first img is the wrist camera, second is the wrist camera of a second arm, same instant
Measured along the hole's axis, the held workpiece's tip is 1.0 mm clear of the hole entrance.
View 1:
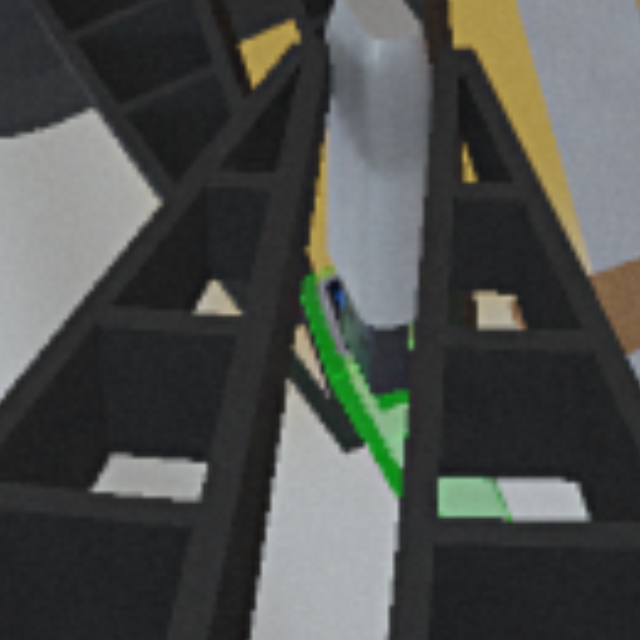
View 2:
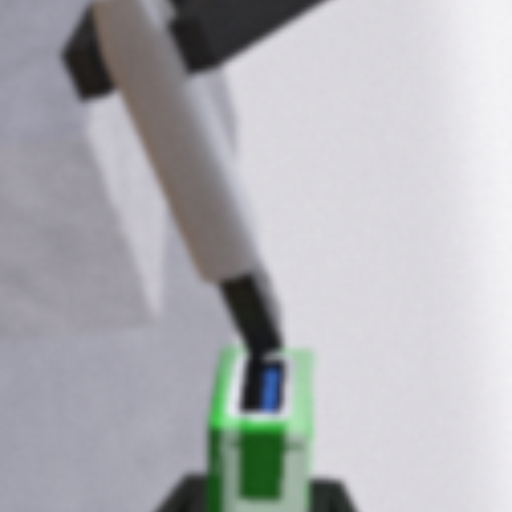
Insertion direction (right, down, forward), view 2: [0.00, 0.88, 0.47]
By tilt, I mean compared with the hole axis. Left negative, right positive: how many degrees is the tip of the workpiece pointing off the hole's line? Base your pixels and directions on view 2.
21°
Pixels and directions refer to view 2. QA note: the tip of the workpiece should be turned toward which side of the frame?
Left
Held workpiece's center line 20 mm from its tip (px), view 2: (207, 192)
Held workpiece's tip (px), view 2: (266, 333)
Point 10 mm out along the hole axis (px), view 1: (325, 253)
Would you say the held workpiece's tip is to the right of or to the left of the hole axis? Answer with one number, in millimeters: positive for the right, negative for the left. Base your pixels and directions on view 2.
0.4
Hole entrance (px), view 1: (354, 308)
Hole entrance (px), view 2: (263, 385)
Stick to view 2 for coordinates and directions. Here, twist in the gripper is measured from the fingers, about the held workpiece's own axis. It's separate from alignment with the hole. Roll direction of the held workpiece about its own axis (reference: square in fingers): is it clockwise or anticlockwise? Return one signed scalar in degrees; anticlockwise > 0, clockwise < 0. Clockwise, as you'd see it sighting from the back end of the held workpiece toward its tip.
22
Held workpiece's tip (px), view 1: (375, 361)
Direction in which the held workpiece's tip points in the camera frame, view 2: [0.36, 0.83, 0.42]
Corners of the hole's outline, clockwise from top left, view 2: (244, 357), (287, 359), (282, 415), (236, 413)
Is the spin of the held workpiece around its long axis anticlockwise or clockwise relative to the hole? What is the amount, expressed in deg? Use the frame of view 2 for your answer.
5° anticlockwise
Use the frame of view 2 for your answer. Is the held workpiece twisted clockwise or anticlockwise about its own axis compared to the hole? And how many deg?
5° anticlockwise
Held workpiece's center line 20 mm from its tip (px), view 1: (376, 225)
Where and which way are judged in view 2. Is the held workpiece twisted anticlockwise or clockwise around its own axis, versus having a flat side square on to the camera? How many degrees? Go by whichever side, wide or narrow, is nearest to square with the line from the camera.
10° clockwise
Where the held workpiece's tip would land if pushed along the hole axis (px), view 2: (266, 340)
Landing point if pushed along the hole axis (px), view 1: (378, 366)
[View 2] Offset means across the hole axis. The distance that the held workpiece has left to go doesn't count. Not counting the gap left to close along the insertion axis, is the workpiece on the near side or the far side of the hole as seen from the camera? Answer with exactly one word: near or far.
far
